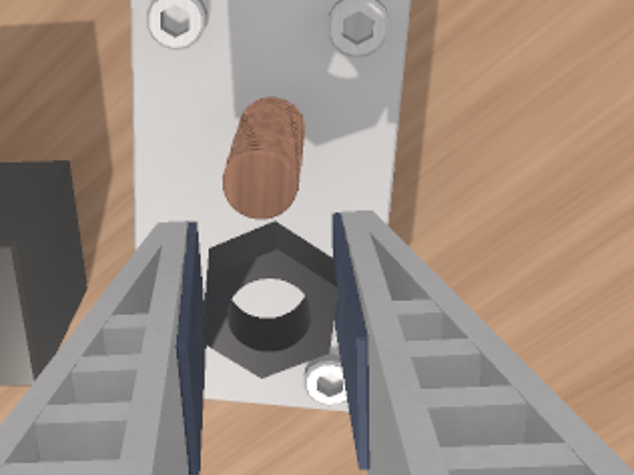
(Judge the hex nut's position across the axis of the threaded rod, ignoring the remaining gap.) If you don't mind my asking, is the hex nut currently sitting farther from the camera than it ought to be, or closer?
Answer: farther
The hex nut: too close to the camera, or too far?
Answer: Too far
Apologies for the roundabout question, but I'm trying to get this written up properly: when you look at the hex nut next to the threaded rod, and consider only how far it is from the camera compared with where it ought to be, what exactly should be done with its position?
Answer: Move it closer to the camera
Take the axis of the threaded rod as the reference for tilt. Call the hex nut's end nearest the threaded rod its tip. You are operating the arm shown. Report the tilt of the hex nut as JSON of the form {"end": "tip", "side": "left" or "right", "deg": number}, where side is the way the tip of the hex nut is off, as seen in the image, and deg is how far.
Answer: {"end": "tip", "side": "left", "deg": 6}
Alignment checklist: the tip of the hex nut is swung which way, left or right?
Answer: left
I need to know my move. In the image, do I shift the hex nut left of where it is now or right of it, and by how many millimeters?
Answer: Left of it, 3 mm
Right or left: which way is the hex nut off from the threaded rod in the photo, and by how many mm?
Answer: Right, 3 mm
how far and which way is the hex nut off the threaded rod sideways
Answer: 3 mm right
